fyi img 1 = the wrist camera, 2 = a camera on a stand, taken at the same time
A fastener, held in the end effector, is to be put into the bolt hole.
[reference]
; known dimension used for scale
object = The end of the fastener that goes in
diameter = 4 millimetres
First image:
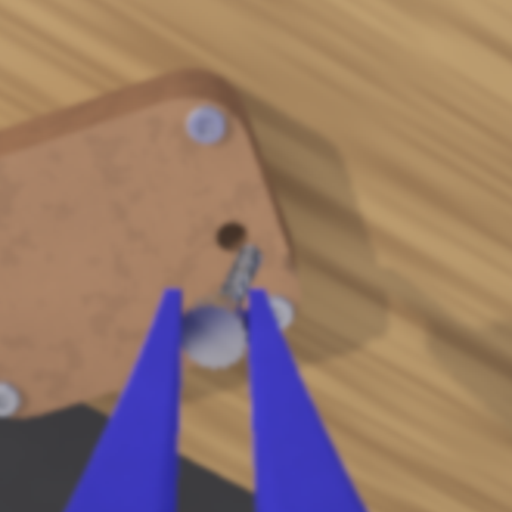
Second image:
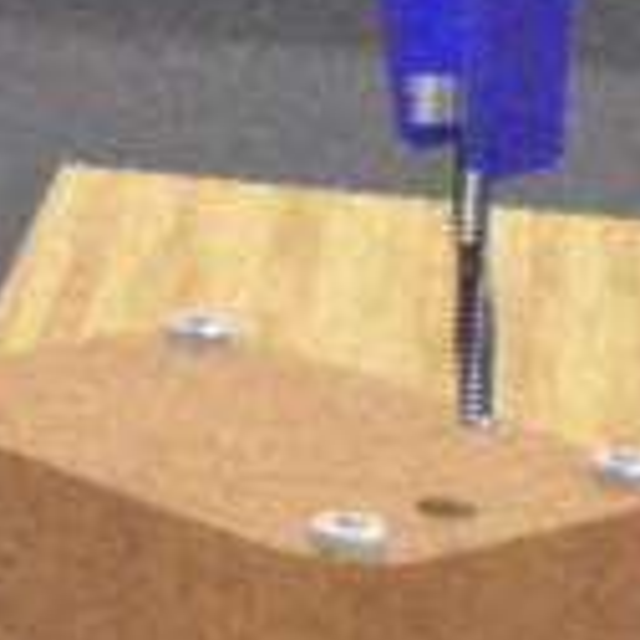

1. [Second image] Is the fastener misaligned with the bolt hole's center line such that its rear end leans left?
yes

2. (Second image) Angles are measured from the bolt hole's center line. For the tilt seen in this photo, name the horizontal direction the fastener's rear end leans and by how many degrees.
Left, 6°

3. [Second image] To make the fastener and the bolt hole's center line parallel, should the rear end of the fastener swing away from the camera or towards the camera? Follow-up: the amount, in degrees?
11° towards

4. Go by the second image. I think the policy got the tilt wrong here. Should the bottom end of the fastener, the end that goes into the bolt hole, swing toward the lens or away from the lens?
away

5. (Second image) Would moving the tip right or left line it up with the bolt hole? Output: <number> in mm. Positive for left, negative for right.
1.7

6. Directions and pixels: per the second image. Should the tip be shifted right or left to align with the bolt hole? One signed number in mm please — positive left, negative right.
1.7

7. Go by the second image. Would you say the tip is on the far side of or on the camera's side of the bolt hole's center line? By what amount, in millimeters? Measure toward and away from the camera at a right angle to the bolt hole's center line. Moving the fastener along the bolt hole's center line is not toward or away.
2.2 mm to the camera's side

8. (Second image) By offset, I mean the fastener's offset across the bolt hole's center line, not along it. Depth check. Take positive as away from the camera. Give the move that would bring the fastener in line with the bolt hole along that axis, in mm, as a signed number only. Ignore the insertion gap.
+2.2
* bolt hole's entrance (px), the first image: (232, 237)
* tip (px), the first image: (250, 255)
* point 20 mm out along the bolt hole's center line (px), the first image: (234, 290)
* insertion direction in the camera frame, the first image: [0.00, -0.30, 0.95]
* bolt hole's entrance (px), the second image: (447, 509)
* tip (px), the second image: (475, 425)
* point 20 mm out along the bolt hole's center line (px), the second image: (469, 270)
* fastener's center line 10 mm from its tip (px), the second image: (473, 300)
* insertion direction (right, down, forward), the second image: [-0.06, 0.98, 0.19]
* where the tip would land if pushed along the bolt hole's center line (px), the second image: (467, 519)
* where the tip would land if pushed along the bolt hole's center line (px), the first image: (249, 235)
